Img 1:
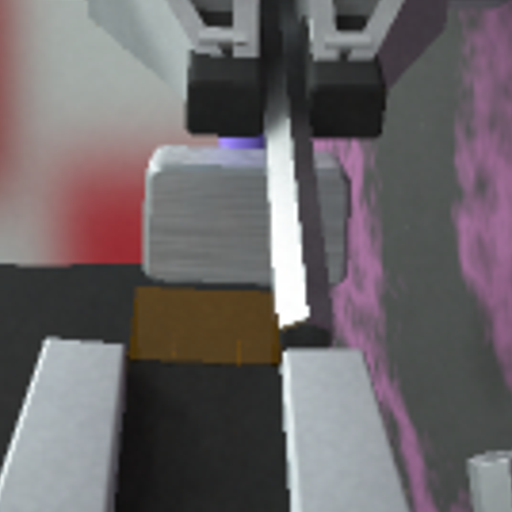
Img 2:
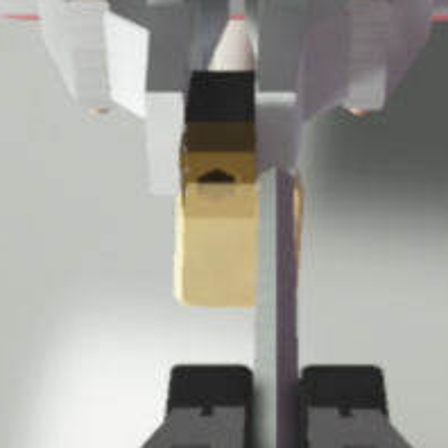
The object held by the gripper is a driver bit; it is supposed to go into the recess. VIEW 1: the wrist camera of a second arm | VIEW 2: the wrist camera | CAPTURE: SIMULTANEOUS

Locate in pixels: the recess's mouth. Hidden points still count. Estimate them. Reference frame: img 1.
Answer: (205, 337)
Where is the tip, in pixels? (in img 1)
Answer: (305, 340)
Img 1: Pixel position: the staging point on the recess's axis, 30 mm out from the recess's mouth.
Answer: (210, 137)
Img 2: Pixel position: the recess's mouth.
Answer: (217, 186)
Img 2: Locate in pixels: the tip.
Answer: (276, 181)
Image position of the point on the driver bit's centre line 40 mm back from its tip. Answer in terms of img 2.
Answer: (276, 414)
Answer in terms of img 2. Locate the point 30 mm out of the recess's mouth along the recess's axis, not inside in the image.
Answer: (203, 342)
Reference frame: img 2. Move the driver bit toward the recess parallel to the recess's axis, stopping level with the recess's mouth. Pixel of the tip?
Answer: (276, 171)
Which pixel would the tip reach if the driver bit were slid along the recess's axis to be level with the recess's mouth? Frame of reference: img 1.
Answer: (307, 360)
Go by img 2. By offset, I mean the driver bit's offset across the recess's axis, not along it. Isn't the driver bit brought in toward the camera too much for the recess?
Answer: Yes
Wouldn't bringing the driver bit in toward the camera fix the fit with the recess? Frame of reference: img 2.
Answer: No
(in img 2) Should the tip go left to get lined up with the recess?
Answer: Yes
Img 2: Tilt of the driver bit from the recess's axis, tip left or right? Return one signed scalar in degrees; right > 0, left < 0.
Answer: 0.0
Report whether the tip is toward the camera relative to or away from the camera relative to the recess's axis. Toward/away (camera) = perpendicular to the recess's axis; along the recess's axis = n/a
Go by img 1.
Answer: Away
